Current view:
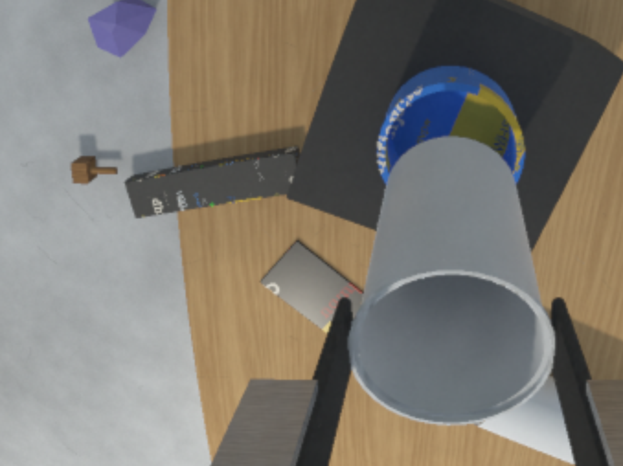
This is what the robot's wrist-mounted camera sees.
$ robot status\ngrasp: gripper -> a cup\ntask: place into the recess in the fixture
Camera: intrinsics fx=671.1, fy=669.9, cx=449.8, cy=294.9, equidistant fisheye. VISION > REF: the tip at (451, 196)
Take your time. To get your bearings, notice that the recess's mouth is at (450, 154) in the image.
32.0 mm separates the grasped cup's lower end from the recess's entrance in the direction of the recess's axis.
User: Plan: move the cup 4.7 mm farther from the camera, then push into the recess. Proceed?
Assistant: Not yet. That move goes the wrong way. Tilt the cup's tail end 7° closer to the camera, pivoting on its tip. Shift the cup 4.7 mm closer to the camera. Then guide it straight in.
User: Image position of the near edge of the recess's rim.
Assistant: (450, 90)
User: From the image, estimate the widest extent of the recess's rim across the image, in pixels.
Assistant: 132 px
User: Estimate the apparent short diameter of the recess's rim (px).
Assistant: 123 px
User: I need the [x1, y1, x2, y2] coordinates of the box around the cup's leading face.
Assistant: [385, 136, 516, 250]
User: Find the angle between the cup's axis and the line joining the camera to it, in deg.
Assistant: 29°
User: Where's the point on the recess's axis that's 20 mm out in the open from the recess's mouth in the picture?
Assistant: (450, 171)
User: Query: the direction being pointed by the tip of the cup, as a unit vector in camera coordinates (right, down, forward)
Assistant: [0.00, -0.60, 0.80]
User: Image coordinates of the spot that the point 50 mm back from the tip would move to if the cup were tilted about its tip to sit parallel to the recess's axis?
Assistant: (451, 263)
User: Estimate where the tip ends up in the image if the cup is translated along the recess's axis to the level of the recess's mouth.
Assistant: (450, 165)
